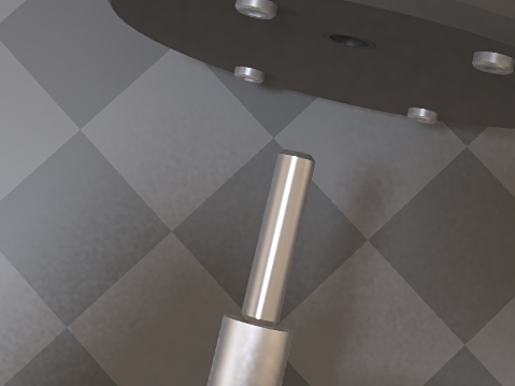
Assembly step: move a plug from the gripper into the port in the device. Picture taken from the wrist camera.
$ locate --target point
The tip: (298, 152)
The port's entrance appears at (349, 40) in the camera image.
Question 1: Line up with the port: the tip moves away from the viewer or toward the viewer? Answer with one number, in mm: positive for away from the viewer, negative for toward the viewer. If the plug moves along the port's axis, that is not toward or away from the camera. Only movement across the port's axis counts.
1.9
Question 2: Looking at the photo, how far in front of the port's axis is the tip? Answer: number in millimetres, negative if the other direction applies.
1.9
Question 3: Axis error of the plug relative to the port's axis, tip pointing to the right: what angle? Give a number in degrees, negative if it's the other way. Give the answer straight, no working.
0.1
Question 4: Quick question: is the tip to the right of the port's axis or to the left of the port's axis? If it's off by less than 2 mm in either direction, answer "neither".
left
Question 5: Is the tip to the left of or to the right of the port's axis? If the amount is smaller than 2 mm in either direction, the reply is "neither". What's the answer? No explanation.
left
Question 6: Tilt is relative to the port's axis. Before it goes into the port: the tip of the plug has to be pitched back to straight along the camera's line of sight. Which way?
Away from the lens
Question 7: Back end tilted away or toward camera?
away
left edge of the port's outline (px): (329, 36)
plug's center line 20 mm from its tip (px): (254, 342)
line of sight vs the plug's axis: 86.2 degrees
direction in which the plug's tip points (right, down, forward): [0.23, -0.97, 0.12]
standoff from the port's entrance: 13.3 mm
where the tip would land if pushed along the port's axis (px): (325, 31)
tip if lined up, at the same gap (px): (322, 160)
